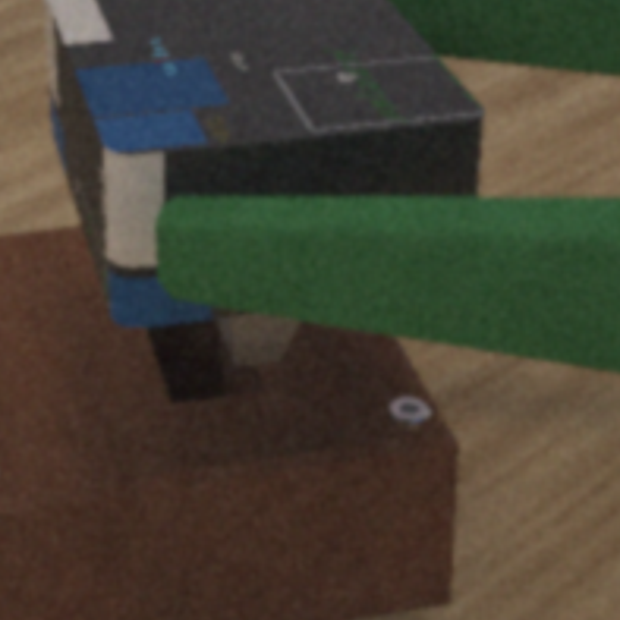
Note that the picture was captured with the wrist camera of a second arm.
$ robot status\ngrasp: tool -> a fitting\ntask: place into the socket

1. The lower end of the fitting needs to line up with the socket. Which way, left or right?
left

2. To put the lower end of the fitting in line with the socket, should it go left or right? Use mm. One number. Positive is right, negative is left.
-6.8

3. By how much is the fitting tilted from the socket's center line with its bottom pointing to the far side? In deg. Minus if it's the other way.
0

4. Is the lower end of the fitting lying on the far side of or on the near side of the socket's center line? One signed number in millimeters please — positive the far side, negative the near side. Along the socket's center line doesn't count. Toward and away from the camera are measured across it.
-17.4

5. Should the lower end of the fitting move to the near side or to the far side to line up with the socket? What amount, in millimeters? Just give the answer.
far side, 17.4 mm

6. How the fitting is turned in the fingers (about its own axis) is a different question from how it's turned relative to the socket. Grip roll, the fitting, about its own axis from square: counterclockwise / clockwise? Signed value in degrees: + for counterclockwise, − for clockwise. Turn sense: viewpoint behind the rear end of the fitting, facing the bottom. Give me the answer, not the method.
24
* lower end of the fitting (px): (244, 334)
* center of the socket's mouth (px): (197, 340)
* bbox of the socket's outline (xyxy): [134, 283, 266, 404]
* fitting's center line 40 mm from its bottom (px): (244, 67)
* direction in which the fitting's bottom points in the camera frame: [0.01, 0.90, 0.44]
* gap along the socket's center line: 12.0 mm
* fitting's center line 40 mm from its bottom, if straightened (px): (239, 68)
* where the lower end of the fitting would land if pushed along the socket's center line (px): (245, 406)
